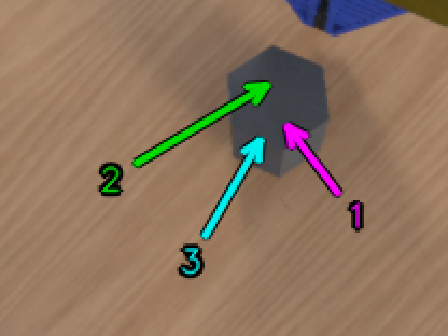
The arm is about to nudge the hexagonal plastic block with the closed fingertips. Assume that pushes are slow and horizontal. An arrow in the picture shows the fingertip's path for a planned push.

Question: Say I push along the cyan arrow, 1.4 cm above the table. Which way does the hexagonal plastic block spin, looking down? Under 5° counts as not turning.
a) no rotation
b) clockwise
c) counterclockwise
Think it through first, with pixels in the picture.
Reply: The push goes from [205, 235] to [259, 140].
In the picture, it goes mostly up.
The center of mass is at [276, 114].
The push's line passes through the center of mass.
Pushing up, through the center of mass, slides it with almost no turn.
Answer: a
